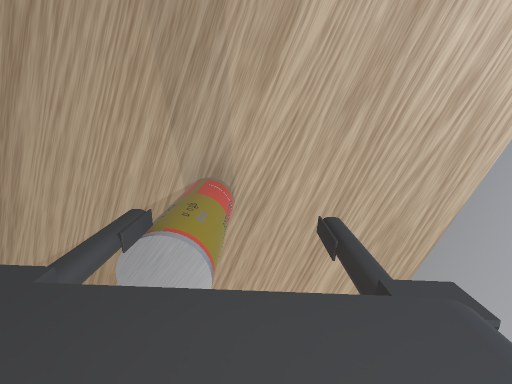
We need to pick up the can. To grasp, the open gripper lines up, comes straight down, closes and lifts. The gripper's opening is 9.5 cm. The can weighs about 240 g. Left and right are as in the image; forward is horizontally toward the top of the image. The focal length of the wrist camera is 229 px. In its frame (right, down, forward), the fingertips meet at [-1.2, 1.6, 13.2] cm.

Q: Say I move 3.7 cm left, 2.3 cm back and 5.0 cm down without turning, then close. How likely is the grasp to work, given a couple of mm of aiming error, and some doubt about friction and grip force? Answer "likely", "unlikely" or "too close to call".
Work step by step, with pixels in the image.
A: Open fingertips: [137, 219] and [254, 224]
Their height above the table: 7.1 cm
Way in: clear.
The fingers overlap it by 6.3 cm from their tips.
Width at the pads: 5.2 cm
Once gripped, the pads press on it head-on.
Weight: about 240 g
Center of mass: [195, 226], 0.6 cm horizontally from the middle of where it's gripped
The pads can hold that.
Answer: likely
